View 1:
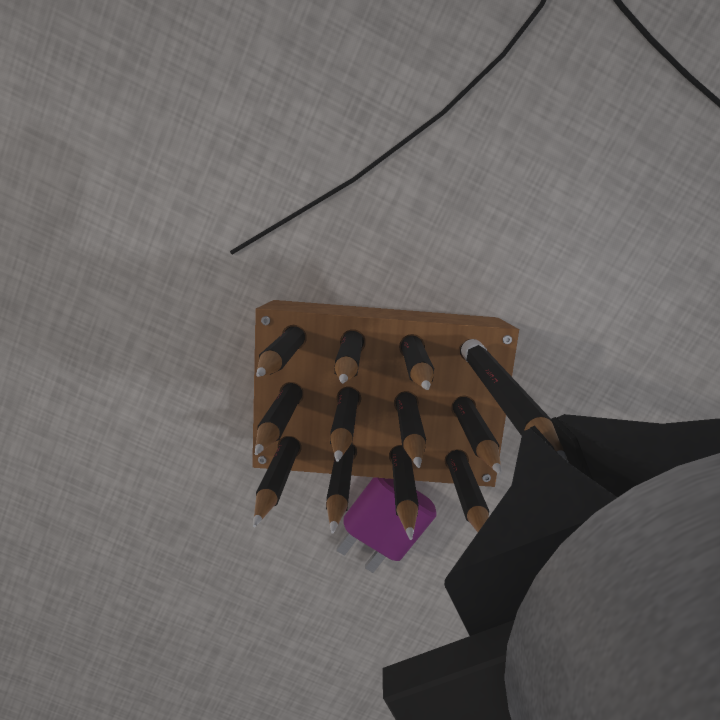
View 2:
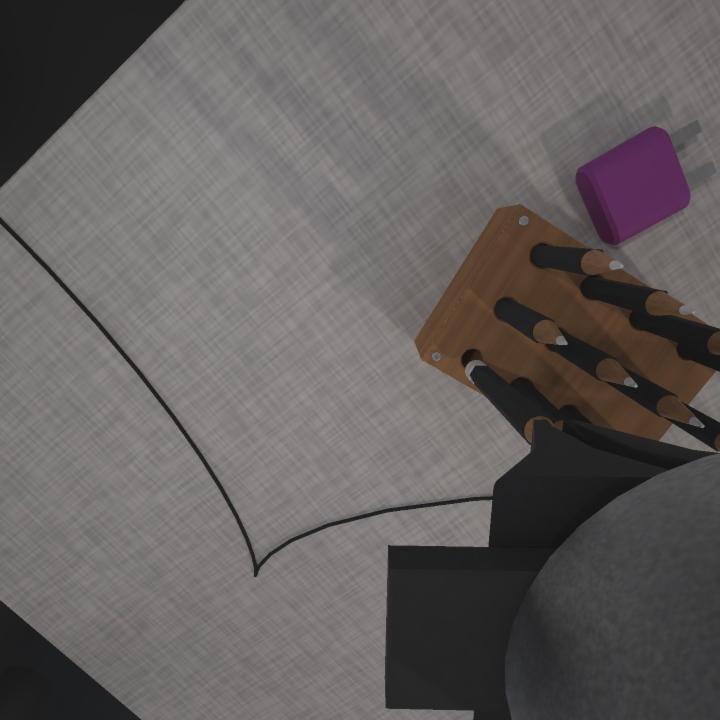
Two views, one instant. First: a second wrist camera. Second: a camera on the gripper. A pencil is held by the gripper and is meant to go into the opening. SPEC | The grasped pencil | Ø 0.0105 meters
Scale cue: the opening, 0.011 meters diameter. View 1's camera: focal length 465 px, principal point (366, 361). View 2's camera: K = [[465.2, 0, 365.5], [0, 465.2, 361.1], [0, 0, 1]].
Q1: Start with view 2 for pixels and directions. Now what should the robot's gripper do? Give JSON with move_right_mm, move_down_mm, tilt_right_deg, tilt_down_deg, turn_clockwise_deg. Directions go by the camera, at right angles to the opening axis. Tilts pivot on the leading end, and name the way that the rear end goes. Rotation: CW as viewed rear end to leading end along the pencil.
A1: {"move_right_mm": -0.1, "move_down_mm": -3.1, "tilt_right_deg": 0, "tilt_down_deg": 5, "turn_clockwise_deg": 0}
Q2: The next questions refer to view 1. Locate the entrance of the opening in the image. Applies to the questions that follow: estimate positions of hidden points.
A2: (471, 351)
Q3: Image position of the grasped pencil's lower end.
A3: (471, 349)
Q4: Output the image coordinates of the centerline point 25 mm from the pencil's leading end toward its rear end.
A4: (484, 365)
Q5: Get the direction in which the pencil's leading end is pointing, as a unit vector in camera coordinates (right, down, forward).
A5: [-0.01, -0.30, 0.95]
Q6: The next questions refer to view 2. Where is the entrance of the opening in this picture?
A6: (472, 360)
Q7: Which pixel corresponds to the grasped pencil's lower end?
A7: (475, 370)
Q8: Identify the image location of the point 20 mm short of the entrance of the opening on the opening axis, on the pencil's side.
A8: (481, 371)
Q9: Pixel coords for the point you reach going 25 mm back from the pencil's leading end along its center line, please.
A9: (487, 381)
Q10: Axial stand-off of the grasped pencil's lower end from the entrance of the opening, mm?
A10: 7.6 mm
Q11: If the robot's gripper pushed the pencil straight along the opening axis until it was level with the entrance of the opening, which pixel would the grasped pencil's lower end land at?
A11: (472, 365)
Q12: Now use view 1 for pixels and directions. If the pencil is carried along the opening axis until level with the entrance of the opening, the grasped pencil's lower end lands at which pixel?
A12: (468, 346)
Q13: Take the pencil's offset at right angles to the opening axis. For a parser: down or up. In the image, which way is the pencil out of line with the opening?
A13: up
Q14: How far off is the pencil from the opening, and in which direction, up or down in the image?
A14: 2.7 mm up
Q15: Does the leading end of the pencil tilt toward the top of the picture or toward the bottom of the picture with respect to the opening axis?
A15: Up
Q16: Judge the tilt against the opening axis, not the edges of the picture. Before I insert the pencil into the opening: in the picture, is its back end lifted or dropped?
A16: Dropped
